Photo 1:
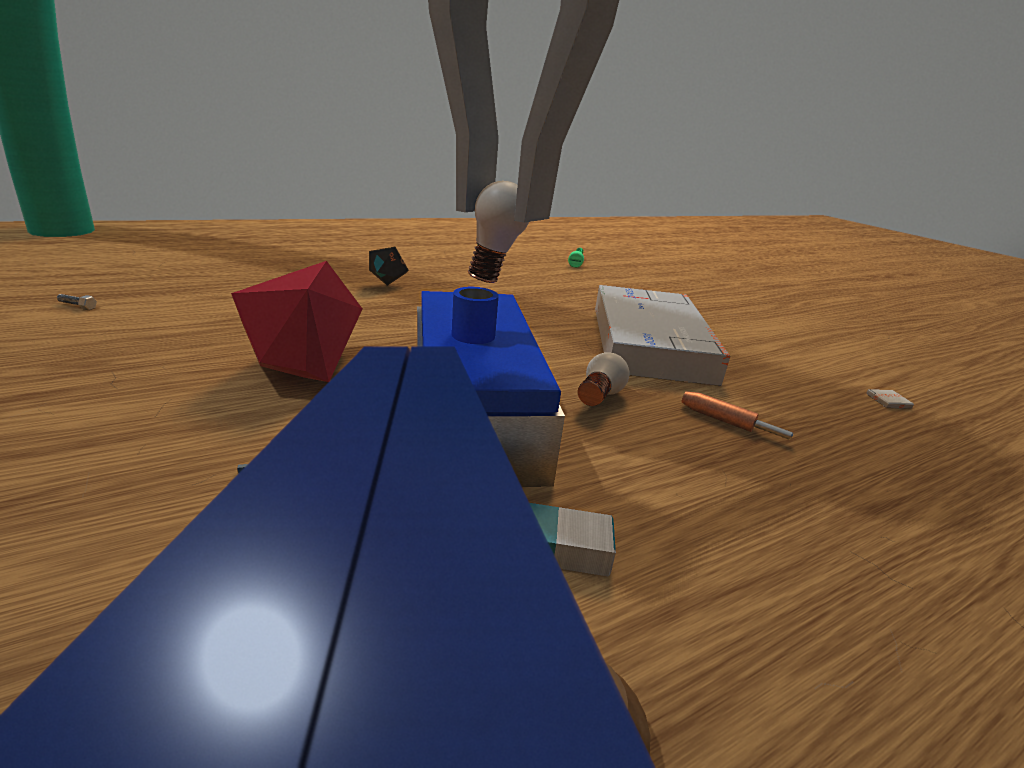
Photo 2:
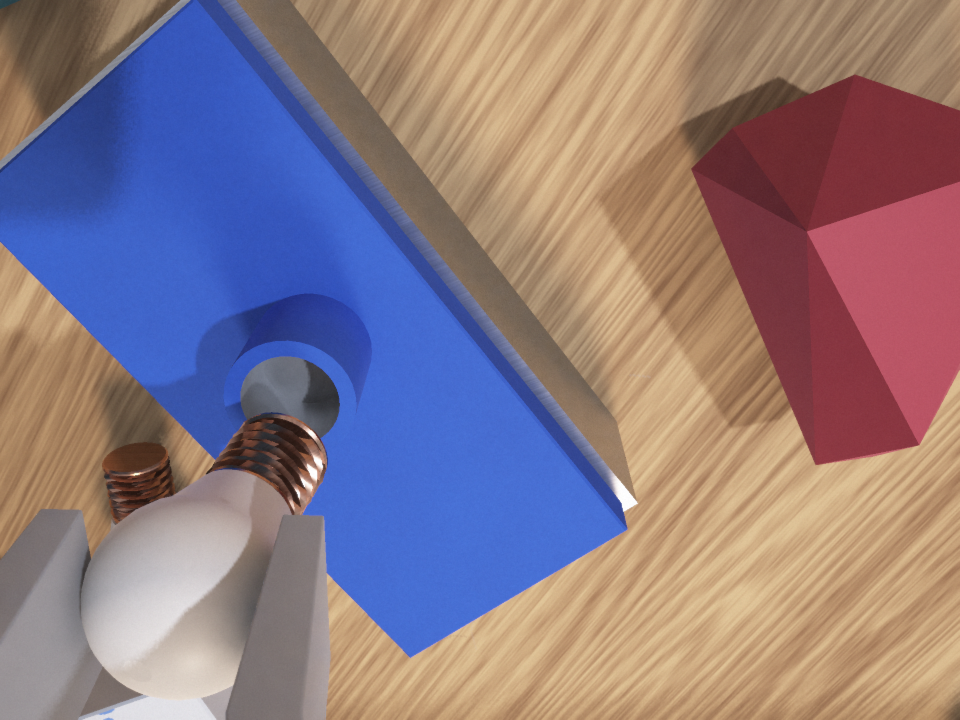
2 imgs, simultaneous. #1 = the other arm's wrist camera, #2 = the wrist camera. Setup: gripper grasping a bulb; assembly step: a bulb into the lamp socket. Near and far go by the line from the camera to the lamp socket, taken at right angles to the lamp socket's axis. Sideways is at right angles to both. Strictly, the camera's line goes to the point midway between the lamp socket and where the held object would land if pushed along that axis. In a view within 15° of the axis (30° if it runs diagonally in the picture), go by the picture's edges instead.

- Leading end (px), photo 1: (482, 276)
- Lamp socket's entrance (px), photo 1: (476, 293)
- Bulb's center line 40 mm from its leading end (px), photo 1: (511, 183)
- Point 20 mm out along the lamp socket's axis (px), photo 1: (479, 247)
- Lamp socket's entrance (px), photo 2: (290, 401)
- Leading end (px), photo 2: (284, 450)
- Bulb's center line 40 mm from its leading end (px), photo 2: (139, 668)
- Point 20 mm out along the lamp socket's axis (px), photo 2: (259, 472)
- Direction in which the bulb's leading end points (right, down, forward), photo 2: [0.21, -0.50, 0.84]
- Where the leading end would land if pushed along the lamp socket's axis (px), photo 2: (292, 428)
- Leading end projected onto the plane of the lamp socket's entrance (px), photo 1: (481, 291)
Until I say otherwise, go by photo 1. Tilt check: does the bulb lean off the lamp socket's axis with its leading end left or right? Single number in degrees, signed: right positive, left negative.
-13
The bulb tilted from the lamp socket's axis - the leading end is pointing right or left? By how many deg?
Left, 13 degrees
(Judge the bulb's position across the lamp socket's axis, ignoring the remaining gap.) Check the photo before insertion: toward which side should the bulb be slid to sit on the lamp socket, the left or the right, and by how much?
The left, 2.2 mm
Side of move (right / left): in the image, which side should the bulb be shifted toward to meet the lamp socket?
Left
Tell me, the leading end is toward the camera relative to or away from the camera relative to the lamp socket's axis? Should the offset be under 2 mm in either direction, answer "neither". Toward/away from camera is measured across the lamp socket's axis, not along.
Away
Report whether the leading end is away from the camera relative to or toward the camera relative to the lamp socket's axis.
Away
